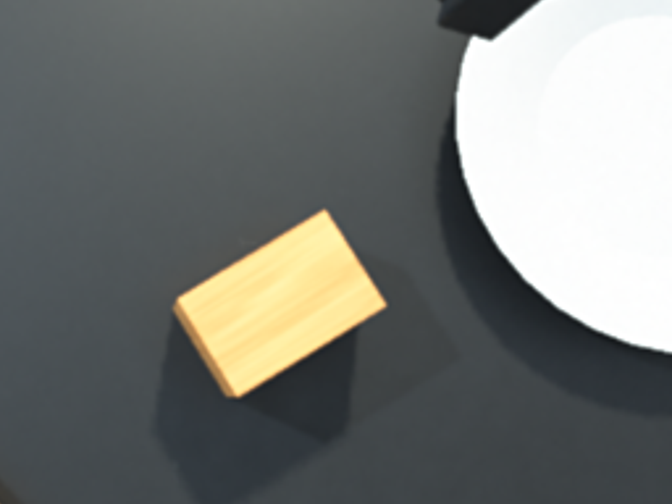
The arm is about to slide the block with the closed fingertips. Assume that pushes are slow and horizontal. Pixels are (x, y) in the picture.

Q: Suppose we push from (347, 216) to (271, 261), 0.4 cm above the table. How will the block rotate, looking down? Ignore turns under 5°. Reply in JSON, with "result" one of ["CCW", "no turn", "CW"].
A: {"result": "CCW"}

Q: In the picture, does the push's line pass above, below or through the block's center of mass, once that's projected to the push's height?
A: Above it

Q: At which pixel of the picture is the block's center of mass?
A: (273, 307)
